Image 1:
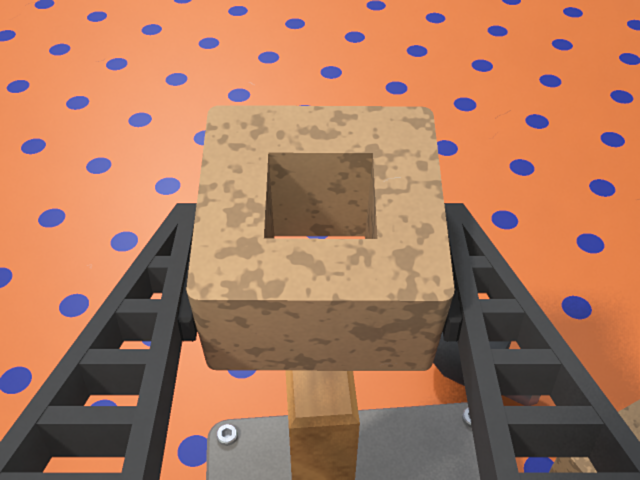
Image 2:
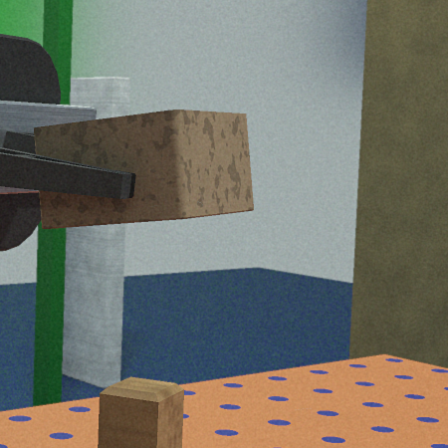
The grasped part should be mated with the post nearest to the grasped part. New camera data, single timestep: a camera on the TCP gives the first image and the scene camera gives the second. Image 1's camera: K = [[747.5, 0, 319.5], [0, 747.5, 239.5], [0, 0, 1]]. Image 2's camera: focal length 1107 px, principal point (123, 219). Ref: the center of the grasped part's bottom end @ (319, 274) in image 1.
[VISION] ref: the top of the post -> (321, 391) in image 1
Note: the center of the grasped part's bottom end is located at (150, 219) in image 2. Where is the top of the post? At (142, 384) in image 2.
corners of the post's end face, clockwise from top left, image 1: (292, 369), (346, 365), (352, 413), (295, 417)
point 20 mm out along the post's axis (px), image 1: (322, 332)
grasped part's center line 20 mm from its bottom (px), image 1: (320, 199)
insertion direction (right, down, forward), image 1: [0.00, 0.67, 0.74]
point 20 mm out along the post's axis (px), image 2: (145, 293)
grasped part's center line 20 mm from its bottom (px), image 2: (142, 126)
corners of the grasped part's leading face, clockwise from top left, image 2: (38, 229), (122, 220), (256, 210), (184, 219)
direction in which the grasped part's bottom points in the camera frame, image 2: [0.08, 1.00, 0.02]
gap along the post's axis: 36 mm
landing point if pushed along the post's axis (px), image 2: (144, 384)
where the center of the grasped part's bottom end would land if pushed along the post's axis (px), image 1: (319, 390)

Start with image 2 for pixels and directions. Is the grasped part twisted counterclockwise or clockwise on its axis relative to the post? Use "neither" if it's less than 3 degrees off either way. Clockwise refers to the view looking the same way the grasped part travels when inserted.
clockwise

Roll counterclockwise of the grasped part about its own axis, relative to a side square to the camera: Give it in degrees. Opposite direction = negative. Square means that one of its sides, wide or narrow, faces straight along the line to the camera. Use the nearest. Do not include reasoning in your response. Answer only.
-29.2

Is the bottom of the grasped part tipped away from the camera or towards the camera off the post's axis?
towards

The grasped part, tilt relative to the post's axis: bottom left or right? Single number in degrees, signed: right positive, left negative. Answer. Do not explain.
+6.8

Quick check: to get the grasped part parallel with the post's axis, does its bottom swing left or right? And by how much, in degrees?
left, 6.8 degrees

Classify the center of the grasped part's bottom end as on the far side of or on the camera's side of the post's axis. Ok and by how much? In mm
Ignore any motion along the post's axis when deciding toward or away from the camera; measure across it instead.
0 mm

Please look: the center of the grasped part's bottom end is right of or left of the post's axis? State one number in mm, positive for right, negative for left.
0
